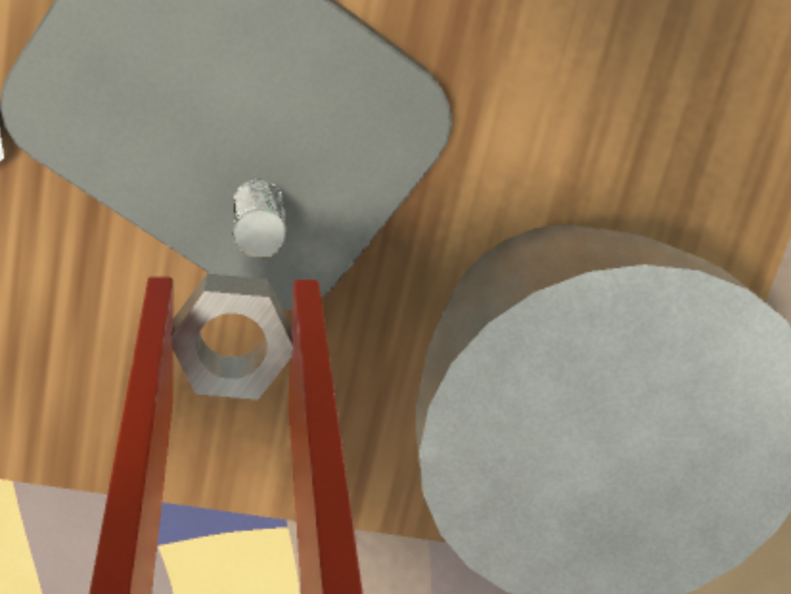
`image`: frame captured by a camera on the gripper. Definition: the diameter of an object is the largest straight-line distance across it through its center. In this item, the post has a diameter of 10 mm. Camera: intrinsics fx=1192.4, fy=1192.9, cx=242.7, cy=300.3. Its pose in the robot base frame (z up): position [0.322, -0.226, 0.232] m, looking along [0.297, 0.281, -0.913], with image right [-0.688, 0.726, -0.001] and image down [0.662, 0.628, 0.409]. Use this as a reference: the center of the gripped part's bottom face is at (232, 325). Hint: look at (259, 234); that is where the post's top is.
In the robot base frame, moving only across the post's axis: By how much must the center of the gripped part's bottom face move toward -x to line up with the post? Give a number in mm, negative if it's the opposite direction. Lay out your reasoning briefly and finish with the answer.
Move to the right ≈ 4.6 mm, along [-0.69, 0.72, 0.00]
Move further from the camera ≈ 1.2 mm, along [0.72, 0.69, 0.00]
x: 4.6 × -0.69 + 1.2 × 0.72 = -2.3 mm
Final answer: 2.3
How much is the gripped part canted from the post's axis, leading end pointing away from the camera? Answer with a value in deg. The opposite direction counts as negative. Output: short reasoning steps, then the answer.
If it were straight, the gripped part would be seen about 25° from end-on
It's seen about 21° from end-on
Its rear end leans 25 - 21 = 4° nearer to the camera, so its leading end points further from the camera
Final answer: 4
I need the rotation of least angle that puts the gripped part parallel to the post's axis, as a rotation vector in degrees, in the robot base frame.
[-3, 3, 0]
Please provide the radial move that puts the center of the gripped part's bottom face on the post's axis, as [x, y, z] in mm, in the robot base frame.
[-2.3, 4.1, 0.0]
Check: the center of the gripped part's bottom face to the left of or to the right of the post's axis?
Left
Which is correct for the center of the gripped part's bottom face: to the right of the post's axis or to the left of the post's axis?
Left
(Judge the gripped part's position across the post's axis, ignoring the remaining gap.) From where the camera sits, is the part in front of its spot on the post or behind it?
in front
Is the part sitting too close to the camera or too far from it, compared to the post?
Too close
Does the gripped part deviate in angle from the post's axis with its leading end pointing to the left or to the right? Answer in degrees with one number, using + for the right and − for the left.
0
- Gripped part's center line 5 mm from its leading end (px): (232, 337)
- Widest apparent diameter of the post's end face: 52 px
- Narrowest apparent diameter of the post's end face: 48 px
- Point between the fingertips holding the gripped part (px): (232, 340)
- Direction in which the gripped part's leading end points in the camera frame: [0.01, -0.33, 0.94]
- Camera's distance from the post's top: 21.9 cm
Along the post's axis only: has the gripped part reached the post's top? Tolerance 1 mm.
No
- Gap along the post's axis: 41.6 mm
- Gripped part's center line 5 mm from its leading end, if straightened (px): (232, 340)
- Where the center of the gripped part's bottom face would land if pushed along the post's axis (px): (234, 228)
